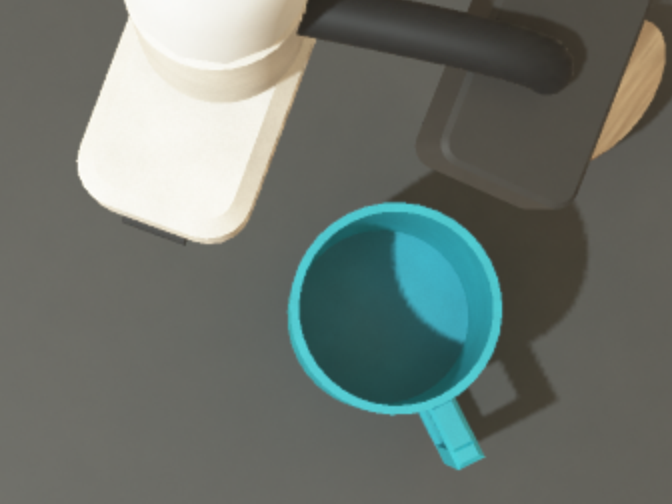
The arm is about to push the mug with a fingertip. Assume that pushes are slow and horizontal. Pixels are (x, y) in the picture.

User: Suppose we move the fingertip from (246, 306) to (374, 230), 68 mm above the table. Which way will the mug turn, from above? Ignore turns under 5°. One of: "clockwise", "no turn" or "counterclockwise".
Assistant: clockwise
